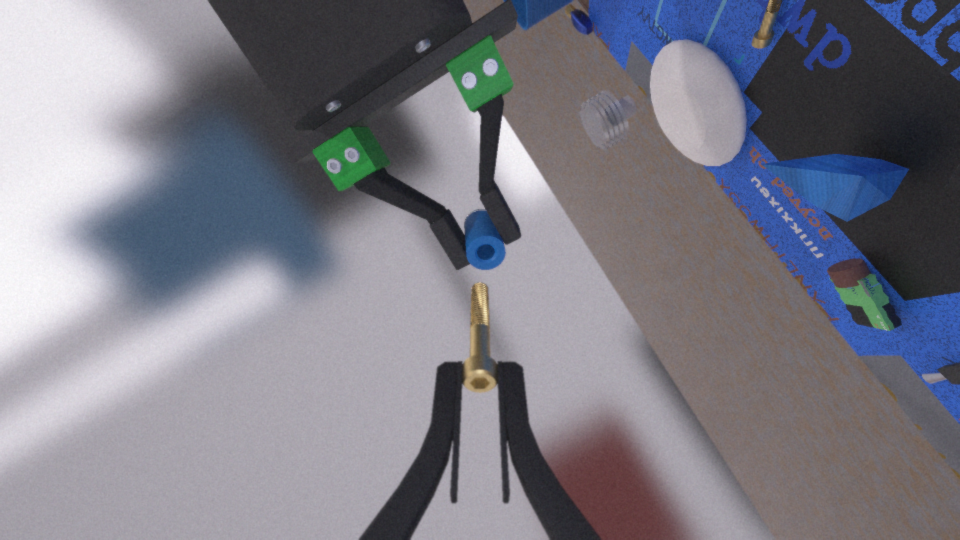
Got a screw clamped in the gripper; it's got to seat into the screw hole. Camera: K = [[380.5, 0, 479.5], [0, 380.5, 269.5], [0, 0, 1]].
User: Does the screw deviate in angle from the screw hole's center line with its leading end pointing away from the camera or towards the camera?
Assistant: towards
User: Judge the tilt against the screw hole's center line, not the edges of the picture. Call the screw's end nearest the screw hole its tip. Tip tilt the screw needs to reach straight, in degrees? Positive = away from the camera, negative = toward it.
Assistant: +4°
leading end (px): x=479, y=288
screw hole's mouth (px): x=486, y=253
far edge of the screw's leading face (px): x=481, y=295
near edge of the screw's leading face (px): x=478, y=282
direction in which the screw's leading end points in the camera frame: [0.00, -0.60, 0.80]
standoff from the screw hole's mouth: 22.3 mm
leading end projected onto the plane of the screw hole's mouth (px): x=475, y=255
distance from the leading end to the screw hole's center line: 4.1 mm
